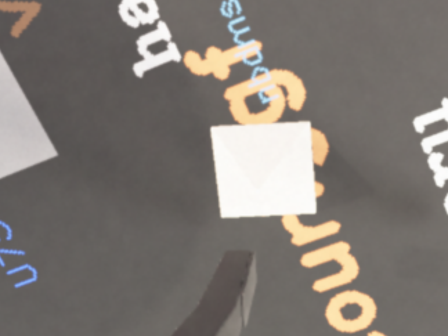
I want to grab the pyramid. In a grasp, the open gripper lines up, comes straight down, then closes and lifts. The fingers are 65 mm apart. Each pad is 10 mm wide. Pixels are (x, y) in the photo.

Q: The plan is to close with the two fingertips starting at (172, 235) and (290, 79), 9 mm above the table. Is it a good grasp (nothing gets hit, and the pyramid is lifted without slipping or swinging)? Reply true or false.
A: false
